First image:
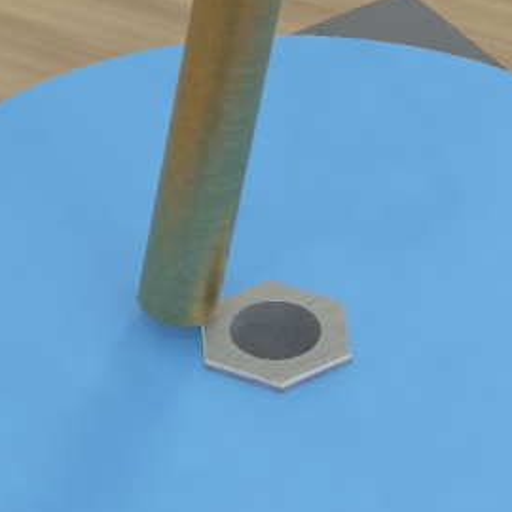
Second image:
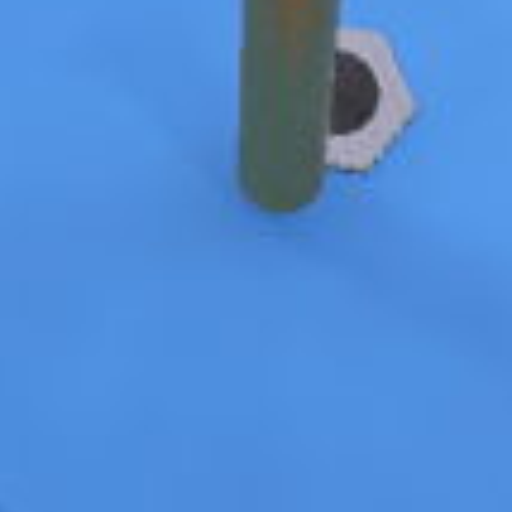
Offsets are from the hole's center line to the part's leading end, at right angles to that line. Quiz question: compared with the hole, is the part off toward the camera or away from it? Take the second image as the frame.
Toward it
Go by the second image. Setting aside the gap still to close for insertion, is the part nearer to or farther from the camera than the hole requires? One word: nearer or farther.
nearer
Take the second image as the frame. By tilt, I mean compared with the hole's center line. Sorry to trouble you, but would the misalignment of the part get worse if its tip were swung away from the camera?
No
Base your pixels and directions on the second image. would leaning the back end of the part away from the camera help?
no
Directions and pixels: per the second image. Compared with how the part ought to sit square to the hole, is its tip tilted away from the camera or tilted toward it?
Toward it
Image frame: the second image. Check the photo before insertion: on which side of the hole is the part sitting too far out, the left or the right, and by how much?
The left, 5.5 mm
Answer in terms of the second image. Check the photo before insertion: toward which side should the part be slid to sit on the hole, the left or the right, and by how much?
The right, 5.5 mm
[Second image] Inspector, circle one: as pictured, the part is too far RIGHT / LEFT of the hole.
Left
